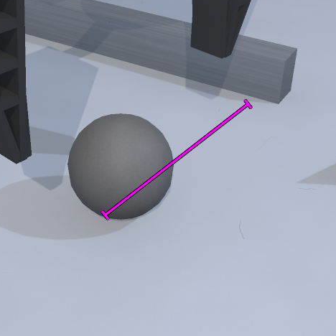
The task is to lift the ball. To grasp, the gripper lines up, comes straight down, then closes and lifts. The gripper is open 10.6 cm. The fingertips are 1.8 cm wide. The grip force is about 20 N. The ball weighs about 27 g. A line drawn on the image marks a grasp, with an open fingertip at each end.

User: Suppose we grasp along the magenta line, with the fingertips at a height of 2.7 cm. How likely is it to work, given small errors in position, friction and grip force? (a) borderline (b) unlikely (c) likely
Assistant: b
